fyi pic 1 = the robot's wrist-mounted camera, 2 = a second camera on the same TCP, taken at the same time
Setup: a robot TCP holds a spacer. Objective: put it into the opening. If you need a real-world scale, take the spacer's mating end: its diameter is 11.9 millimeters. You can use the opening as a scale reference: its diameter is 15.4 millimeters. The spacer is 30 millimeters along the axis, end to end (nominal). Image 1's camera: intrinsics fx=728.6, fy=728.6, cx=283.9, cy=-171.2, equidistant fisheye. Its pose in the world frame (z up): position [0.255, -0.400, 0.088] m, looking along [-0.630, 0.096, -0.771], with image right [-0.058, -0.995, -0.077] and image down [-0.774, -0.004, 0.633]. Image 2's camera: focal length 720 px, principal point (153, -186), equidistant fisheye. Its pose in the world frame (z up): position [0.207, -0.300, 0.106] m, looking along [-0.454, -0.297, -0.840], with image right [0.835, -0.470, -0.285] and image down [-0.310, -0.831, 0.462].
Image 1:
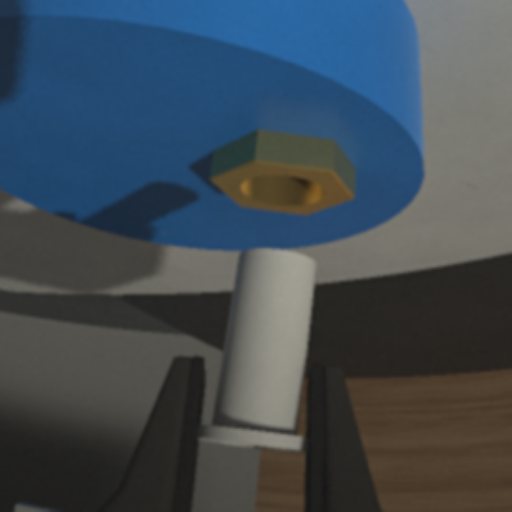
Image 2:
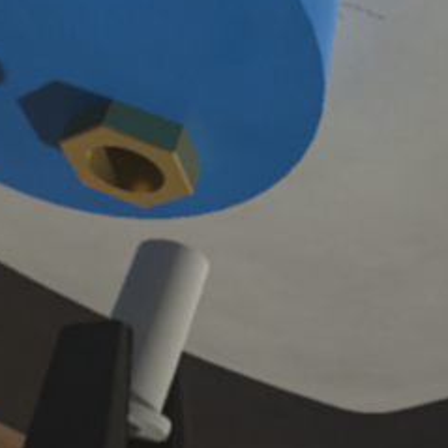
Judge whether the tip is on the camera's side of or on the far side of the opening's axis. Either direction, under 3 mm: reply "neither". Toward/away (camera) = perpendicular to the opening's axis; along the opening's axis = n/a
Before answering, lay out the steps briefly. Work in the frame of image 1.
Image 1: tip at (277, 260), opening at (282, 191)
Image 2: tip at (172, 257), opening at (124, 170)
Let g be the gap along the axis, d the offset away from image 1's camera, and s the offset to the right in image 1
s ≈ 0.1 mm
In image 1 it looks 11.2 mm out along the axis: 0.93 g + 0.38 d = 11.2
In image 2 it looks 12.5 mm across the axis (right is positive): -0.8 d + 0.6 s = 12.5
Solving: g = 18.4 mm, d = -15.6 mm
Final answer: camera's side
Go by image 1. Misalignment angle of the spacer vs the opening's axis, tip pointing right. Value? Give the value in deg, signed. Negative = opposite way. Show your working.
Tip at (277, 260)
30 mm back along its center line: (251, 445)
If it were straight, that would be at (259, 446)
The difference has a component of 8.0 px left
At about 7.27 px/mm, that's 8.0 / 7.27 = 1.1 mm
Its rear end leans asin(1.1 / 30) = 2° that way, so its tip points right
Final answer: 2
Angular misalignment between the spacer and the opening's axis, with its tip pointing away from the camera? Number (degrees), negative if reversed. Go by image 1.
0
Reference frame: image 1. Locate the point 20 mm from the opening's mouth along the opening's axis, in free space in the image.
(273, 293)
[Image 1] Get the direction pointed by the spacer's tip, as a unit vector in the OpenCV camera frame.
[0.11, -0.63, 0.77]
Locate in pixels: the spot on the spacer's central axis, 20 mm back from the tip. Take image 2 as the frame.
(133, 364)
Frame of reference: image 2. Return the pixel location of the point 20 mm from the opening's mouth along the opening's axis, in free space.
(88, 259)
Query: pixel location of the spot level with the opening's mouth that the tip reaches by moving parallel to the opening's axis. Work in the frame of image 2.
(201, 170)
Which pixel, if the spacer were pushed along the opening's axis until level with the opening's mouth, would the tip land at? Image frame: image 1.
(286, 157)
